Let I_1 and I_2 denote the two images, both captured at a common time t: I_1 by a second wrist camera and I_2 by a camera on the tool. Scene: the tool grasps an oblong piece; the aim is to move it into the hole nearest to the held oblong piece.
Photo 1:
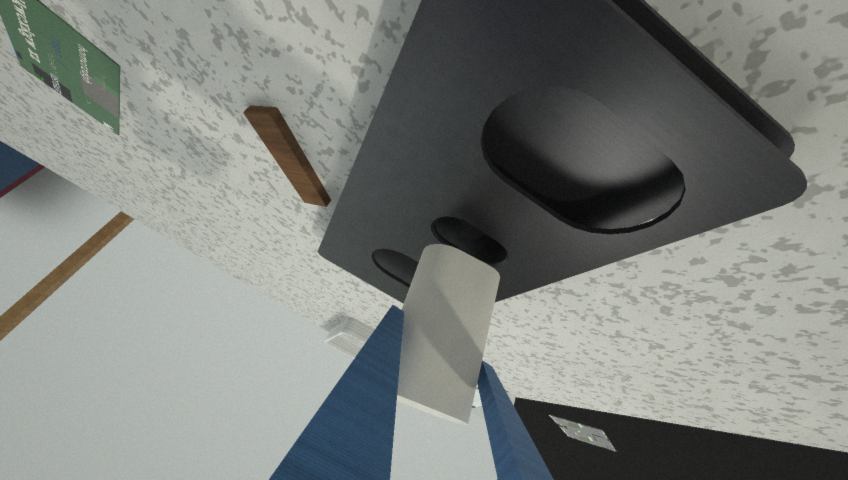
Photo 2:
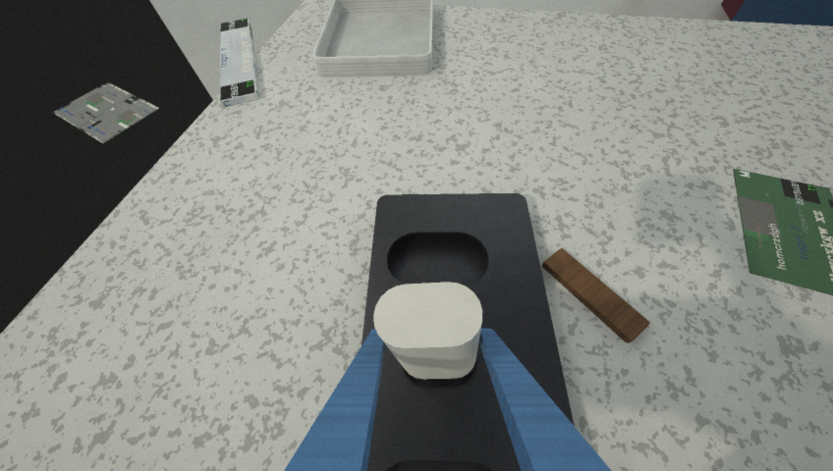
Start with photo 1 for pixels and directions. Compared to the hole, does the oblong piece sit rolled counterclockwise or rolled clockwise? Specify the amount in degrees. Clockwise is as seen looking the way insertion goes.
1° counterclockwise

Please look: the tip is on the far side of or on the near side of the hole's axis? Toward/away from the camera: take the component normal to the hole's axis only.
Far side

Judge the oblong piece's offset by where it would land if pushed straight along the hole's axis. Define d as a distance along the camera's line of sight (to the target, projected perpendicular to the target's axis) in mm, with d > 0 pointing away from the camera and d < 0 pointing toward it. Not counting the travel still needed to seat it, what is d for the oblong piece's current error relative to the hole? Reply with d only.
1.2

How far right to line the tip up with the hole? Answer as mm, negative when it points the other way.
-0.3

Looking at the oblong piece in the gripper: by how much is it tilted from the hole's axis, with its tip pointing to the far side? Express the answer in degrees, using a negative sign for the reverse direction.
-1

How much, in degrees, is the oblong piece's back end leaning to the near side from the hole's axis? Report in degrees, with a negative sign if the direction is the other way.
-1

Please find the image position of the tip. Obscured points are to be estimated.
(461, 265)

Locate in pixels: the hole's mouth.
(469, 243)

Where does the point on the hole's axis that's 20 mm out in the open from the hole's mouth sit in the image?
(453, 283)

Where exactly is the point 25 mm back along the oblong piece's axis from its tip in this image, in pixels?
(444, 324)

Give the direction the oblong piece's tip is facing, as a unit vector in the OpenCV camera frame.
[0.31, -0.81, 0.50]

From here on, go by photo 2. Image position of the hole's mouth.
(439, 361)

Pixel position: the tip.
(438, 354)

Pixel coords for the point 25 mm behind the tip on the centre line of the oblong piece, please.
(433, 338)

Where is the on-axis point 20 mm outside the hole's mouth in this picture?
(440, 351)

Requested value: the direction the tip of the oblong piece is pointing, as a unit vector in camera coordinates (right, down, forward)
[0.12, 0.54, 0.83]

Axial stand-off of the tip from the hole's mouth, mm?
10.6 mm

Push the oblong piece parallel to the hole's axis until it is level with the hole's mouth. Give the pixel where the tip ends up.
(437, 359)

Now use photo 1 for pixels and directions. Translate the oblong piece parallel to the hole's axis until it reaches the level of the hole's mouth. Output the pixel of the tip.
(469, 245)
